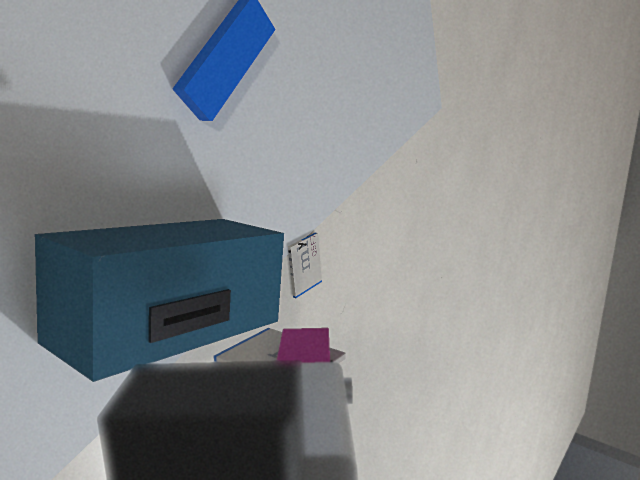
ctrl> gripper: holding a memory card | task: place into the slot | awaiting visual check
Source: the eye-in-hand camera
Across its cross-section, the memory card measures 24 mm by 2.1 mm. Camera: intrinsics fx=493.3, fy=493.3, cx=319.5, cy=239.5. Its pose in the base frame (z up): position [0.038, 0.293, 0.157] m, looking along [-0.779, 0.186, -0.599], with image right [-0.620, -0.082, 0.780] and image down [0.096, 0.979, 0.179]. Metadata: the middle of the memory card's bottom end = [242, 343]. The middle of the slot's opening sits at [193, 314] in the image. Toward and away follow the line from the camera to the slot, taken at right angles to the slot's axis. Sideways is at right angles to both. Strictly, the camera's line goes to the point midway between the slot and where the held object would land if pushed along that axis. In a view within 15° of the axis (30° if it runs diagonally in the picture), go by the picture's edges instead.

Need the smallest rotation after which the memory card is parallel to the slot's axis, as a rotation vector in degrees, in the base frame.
[-3, 1, 0]
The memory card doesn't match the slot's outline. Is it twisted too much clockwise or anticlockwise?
anticlockwise
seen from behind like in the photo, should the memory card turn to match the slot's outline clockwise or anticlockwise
clockwise
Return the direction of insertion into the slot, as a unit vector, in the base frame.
[0.00, 0.00, -1.00]
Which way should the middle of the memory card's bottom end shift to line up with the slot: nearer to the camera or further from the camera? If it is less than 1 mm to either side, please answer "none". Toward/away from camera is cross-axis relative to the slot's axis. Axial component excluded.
none
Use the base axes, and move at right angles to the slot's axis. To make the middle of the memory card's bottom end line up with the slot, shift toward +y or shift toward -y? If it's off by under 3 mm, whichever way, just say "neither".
neither
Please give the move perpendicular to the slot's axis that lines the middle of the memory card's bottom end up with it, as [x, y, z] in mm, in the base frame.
[-1.6, -1.7, 0.0]
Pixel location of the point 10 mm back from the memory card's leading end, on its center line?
[265, 352]
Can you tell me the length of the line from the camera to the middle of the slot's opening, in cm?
18.3 cm
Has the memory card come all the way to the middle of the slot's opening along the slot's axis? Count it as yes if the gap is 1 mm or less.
no
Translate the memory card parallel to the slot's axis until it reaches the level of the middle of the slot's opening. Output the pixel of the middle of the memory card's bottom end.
[189, 320]
